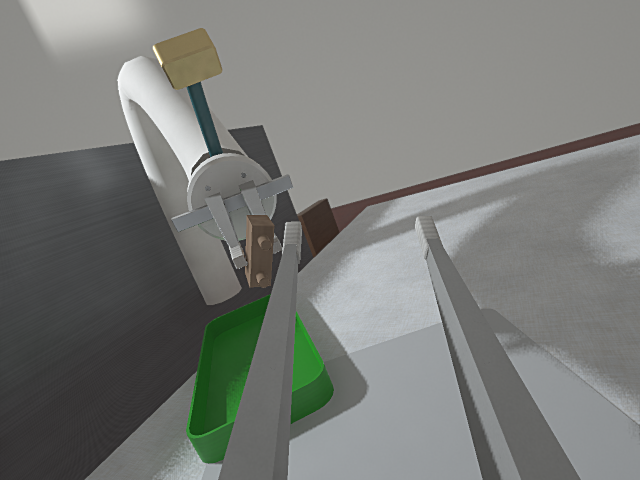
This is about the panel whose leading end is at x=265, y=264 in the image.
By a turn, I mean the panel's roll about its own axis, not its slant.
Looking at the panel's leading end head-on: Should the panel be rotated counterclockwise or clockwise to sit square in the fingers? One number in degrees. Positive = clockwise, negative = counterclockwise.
-23
